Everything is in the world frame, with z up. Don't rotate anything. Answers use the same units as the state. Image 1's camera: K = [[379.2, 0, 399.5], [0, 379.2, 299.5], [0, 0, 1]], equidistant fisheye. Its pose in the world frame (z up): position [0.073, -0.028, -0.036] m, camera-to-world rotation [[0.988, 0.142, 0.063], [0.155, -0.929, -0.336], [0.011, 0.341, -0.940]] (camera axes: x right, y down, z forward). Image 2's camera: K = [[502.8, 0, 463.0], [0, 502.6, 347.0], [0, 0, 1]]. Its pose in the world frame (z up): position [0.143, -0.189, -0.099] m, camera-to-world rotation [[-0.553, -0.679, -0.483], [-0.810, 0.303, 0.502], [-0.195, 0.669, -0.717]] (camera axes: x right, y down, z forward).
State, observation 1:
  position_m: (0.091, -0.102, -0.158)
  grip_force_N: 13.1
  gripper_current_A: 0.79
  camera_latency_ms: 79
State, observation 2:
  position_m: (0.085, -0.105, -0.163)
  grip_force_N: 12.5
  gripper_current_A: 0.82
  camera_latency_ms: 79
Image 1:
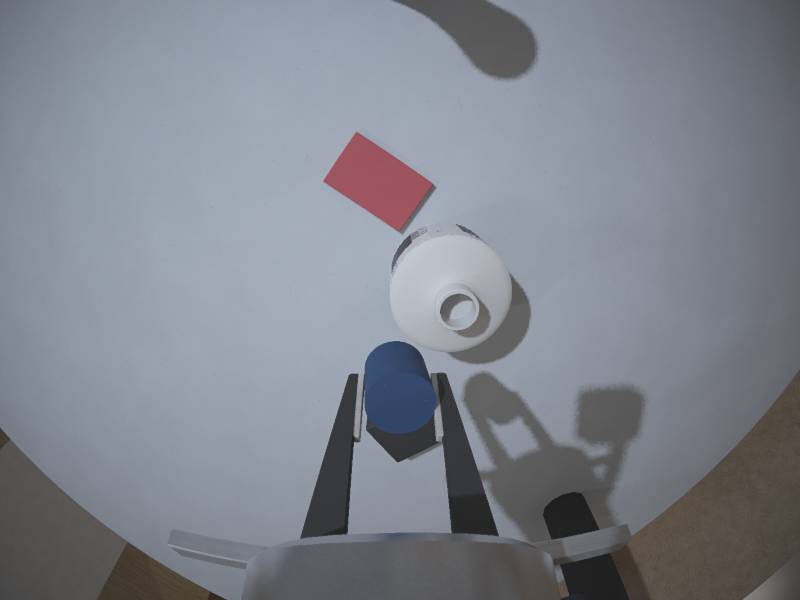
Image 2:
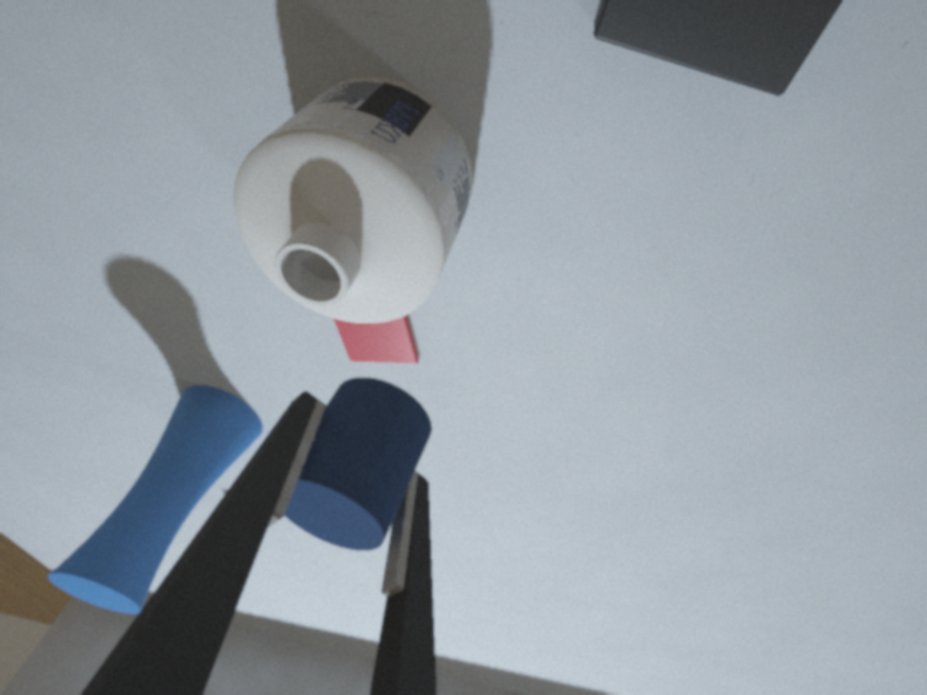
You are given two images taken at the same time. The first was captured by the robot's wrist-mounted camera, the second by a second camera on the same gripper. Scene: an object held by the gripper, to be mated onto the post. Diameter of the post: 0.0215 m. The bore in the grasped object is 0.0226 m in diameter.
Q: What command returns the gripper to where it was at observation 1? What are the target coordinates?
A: (0.091, -0.102, -0.158)
